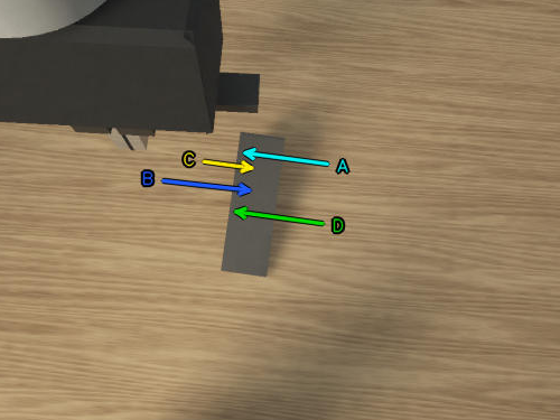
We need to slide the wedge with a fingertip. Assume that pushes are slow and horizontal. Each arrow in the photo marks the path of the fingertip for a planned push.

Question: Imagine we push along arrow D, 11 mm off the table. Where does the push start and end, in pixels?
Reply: From (322, 223) to (236, 211)

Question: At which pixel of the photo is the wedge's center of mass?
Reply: (256, 189)

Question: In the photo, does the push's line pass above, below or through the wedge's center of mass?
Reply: Below it

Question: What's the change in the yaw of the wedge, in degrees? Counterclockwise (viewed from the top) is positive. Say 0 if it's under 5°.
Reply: -45
